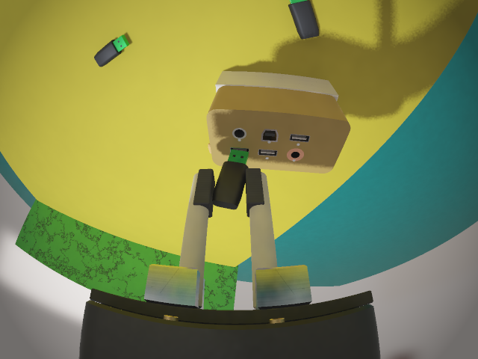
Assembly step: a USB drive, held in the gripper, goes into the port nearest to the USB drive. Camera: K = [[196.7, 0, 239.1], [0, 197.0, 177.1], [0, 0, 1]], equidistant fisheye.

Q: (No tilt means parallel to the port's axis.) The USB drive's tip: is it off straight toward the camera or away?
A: Toward, by 4.9°.

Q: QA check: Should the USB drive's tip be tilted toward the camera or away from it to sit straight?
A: The tip should be tilted 4.9° away from the camera.

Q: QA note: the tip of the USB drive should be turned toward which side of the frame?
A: Left

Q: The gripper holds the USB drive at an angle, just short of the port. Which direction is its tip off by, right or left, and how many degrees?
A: Right, 6.8 degrees
